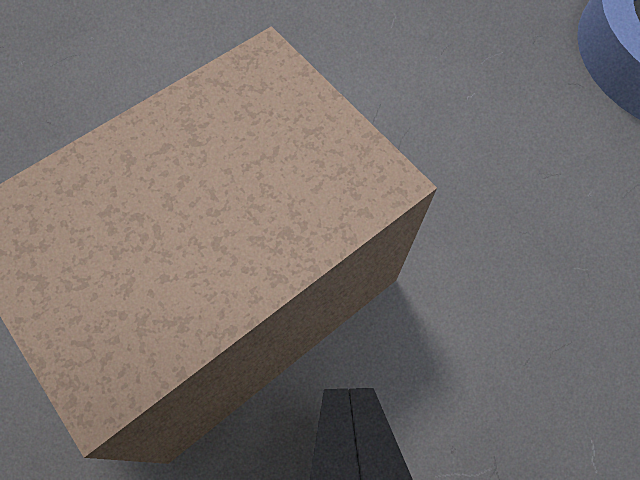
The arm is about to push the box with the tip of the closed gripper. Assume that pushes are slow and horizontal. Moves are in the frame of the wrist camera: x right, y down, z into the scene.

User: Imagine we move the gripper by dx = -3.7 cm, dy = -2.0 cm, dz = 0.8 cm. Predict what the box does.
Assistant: It slides, and turns clockwise by about 15° (seen from above).
